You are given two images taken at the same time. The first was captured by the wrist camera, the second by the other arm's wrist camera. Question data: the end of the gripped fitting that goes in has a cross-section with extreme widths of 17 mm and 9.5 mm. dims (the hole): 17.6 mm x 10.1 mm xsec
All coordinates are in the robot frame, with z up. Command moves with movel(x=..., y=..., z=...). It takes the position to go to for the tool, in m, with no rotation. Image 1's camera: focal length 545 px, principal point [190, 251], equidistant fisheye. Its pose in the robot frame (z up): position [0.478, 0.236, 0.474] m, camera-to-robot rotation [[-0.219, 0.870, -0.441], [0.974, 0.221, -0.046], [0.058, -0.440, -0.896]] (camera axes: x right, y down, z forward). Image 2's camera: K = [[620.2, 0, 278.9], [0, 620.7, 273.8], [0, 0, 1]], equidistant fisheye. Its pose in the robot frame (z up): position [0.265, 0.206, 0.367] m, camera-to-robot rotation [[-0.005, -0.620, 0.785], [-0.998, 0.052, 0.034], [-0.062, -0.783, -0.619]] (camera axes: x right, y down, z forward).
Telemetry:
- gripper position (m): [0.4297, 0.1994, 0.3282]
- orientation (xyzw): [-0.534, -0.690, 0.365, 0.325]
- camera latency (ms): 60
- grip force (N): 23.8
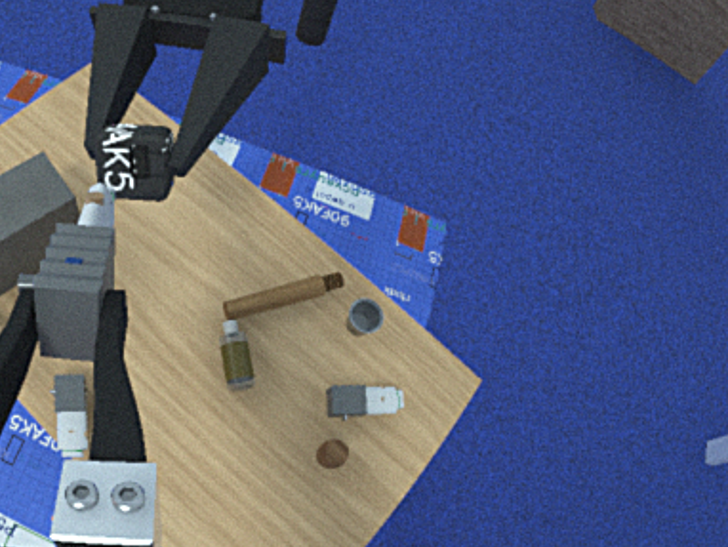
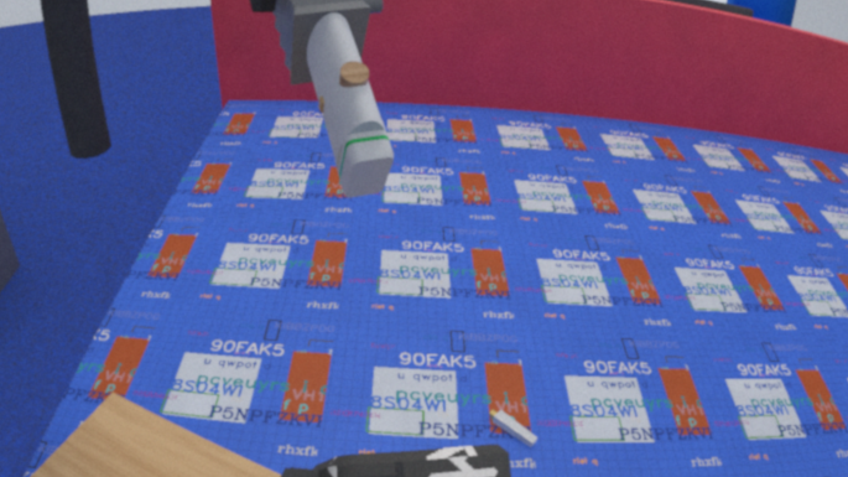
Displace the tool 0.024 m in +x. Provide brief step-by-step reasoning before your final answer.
Now at [0.4297, 0.1994, 0.3282]
Move by [0.0240, 0.0000, 0.0000]
x: 0.4297 + 0.0240 = 0.4537
y: 0.1994 + 0.0000 = 0.1994
z: 0.3282 + 0.0000 = 0.3282
=> movel(x=0.4537, y=0.1994, z=0.3282)
